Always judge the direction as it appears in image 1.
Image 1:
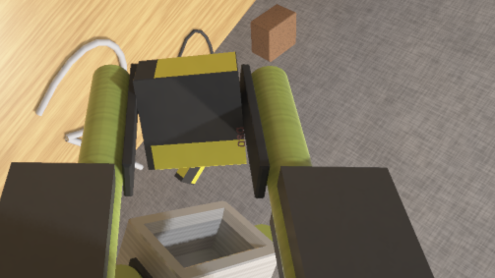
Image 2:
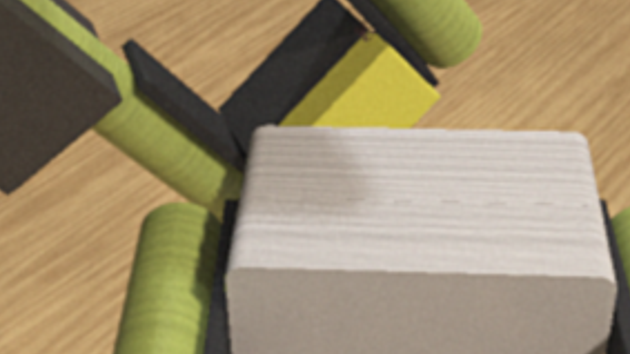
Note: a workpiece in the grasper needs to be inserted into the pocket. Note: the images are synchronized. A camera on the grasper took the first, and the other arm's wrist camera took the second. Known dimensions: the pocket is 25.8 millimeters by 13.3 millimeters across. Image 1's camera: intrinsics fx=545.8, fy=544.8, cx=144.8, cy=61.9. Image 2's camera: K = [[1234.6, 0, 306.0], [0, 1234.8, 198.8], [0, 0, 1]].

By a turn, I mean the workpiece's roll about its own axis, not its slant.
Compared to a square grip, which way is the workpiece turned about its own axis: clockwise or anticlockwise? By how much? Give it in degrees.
4 degrees clockwise
